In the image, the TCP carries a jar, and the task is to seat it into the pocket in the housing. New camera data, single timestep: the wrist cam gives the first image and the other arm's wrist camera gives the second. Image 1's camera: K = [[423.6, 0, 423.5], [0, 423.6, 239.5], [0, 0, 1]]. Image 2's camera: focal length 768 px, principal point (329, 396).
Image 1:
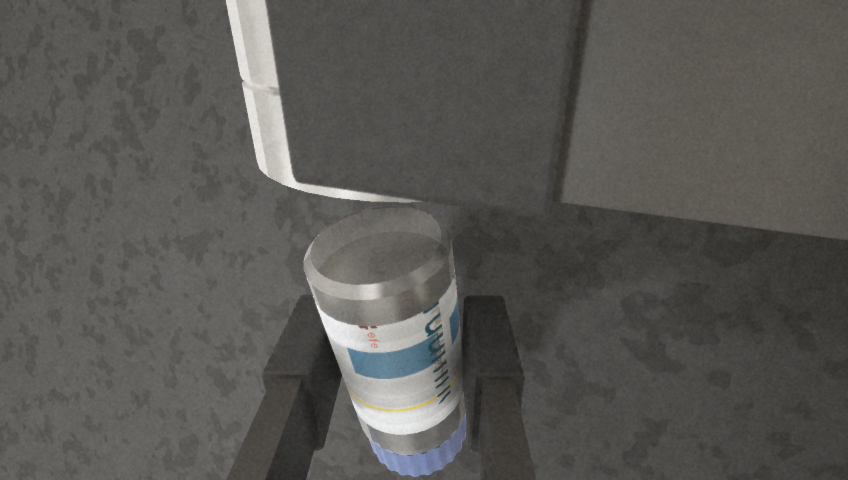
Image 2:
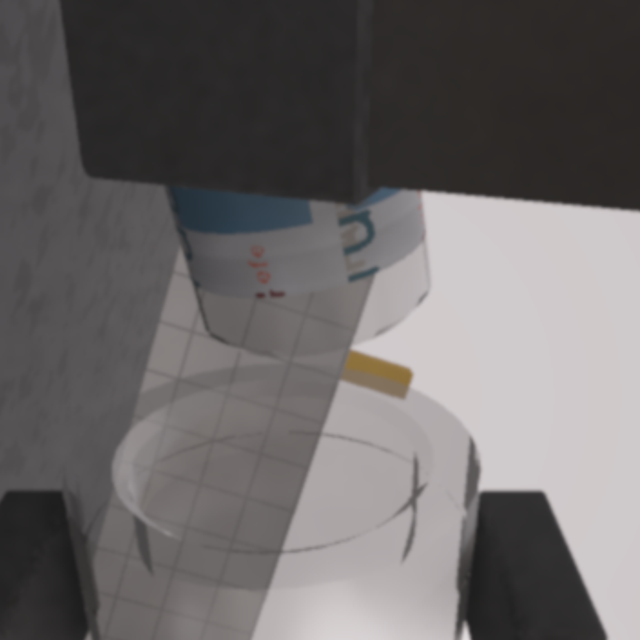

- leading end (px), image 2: (318, 308)
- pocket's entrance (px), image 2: (274, 450)
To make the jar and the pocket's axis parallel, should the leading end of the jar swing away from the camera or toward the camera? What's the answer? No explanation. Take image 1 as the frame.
away
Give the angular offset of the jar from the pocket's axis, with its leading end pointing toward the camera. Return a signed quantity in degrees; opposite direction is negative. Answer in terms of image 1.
8
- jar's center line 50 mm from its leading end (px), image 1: (408, 381)
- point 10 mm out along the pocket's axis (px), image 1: (413, 192)
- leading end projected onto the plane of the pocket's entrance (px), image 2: (319, 428)
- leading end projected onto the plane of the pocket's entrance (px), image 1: (370, 151)
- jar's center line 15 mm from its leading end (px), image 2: (298, 205)
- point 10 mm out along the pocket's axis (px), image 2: (272, 388)
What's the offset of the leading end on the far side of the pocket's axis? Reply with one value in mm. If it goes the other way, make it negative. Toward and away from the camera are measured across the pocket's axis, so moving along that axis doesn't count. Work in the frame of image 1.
-3
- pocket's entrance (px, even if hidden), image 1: (413, 145)
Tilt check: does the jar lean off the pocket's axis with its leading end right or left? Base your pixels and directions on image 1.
left
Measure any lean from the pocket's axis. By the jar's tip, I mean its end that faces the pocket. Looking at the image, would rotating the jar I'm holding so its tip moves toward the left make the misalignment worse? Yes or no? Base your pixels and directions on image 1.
Yes
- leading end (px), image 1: (375, 240)
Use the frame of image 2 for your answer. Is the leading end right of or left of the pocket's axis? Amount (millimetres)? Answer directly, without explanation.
right, 7 mm
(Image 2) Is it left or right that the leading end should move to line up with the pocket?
left
